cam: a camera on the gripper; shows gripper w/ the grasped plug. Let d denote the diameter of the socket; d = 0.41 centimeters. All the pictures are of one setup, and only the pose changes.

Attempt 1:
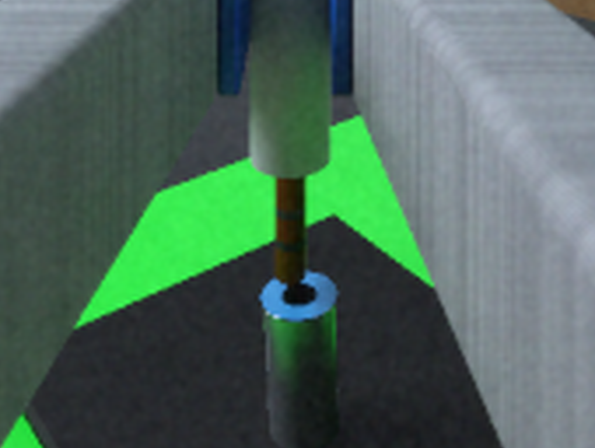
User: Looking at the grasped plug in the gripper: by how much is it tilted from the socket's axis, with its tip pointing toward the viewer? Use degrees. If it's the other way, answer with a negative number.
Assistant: 0

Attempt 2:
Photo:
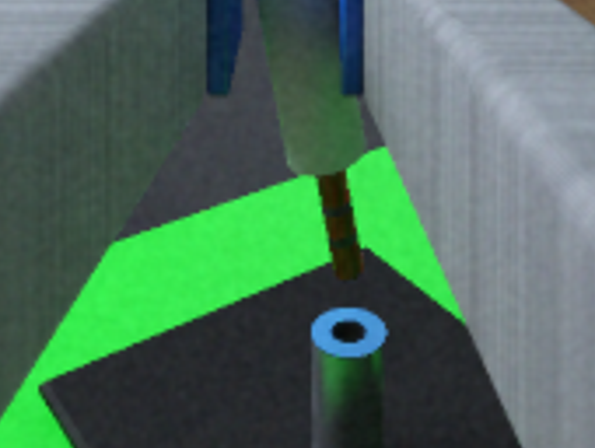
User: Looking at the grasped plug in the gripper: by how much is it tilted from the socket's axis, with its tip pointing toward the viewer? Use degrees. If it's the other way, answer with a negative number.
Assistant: 0

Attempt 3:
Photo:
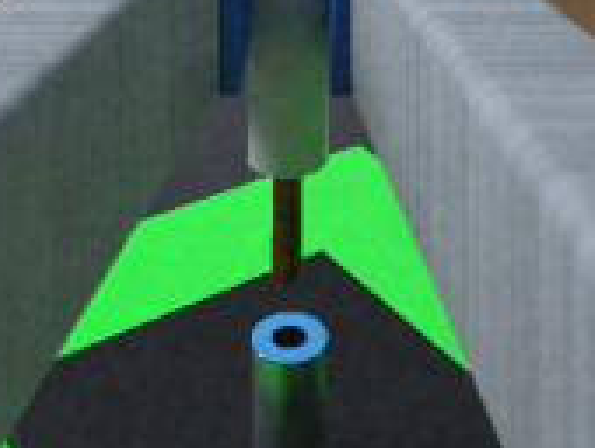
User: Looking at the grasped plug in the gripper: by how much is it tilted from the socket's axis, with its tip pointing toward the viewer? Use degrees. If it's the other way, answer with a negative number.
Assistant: 0

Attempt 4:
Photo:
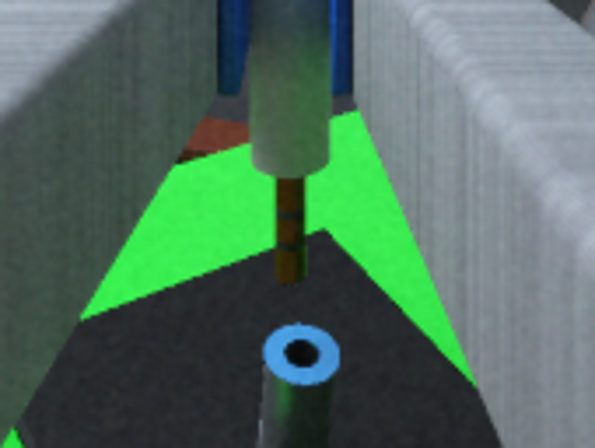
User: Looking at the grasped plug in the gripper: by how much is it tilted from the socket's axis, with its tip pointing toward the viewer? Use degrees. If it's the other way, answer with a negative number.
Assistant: 6
